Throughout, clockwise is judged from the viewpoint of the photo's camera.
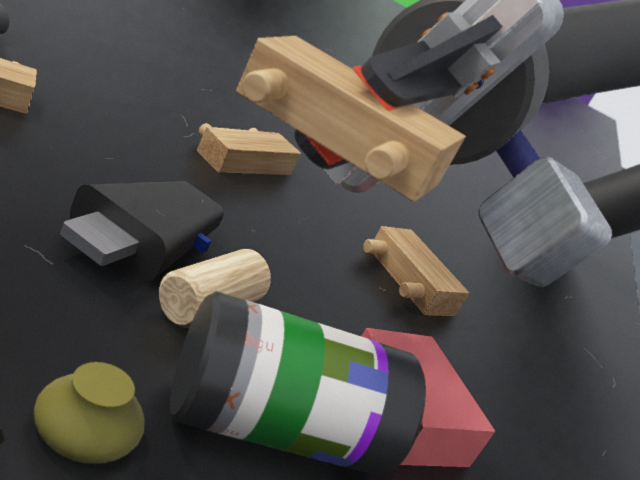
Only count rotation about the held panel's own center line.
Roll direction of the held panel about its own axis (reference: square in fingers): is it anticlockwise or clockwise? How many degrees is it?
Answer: Anticlockwise, 20°
